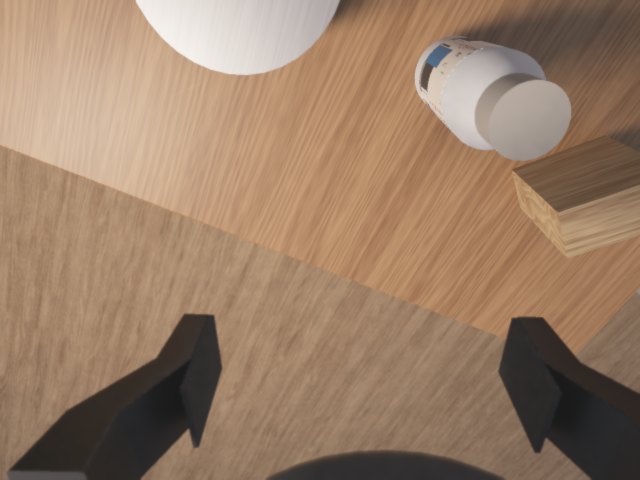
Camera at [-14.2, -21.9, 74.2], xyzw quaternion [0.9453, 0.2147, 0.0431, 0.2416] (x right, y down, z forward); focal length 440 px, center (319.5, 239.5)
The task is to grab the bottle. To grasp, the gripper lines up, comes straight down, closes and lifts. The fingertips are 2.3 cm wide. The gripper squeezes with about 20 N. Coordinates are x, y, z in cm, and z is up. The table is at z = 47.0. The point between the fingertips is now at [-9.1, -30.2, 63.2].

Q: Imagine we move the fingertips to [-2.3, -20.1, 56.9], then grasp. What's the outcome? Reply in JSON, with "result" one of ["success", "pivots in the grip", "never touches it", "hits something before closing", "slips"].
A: {"result": "hits something before closing"}
